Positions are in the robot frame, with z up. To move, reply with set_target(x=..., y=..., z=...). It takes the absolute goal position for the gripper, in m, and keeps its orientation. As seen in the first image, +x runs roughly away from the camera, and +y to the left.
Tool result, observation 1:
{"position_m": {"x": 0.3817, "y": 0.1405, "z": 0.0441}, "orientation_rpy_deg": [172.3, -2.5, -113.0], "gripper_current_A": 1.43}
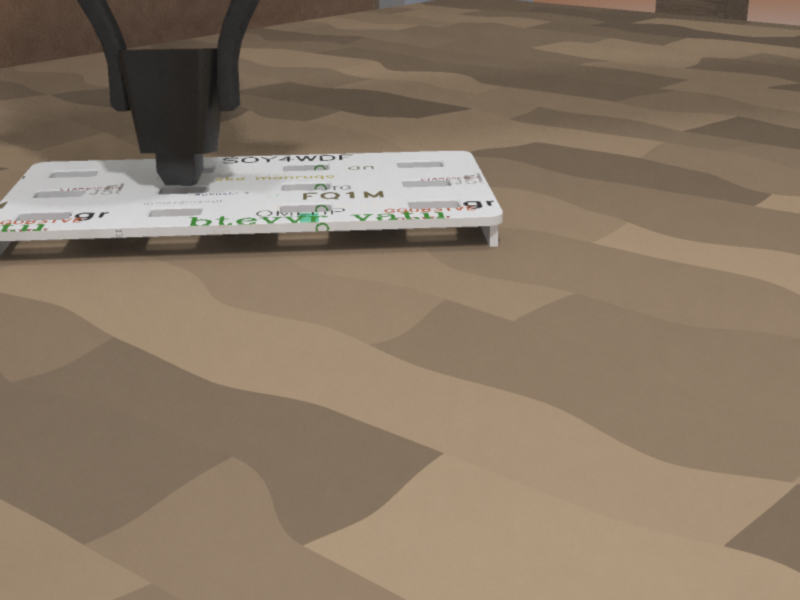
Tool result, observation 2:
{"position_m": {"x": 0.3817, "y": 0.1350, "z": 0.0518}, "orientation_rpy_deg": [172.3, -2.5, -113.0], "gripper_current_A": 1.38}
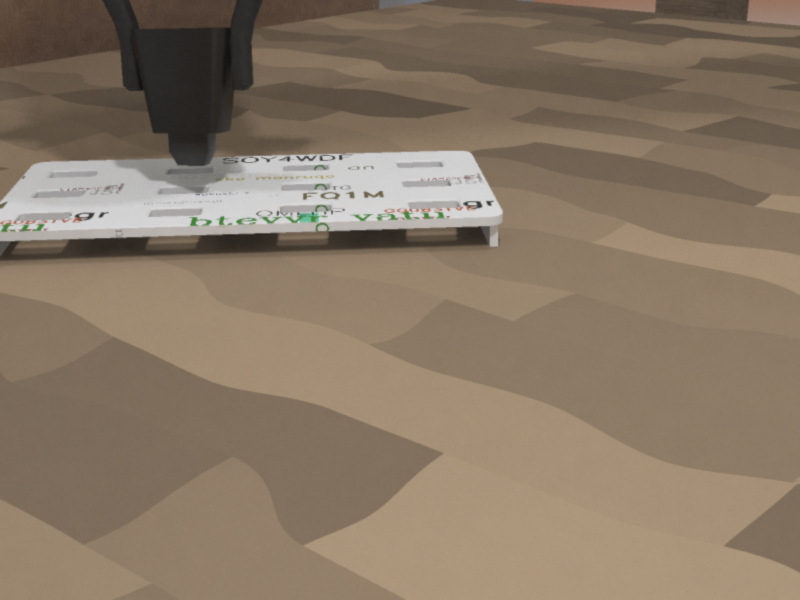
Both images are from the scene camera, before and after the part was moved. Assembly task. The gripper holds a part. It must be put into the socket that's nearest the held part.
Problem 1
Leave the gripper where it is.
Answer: set_target(x=0.3817, y=0.1350, z=0.0518)

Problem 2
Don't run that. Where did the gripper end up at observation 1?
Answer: {"x": 0.3817, "y": 0.1405, "z": 0.0441}
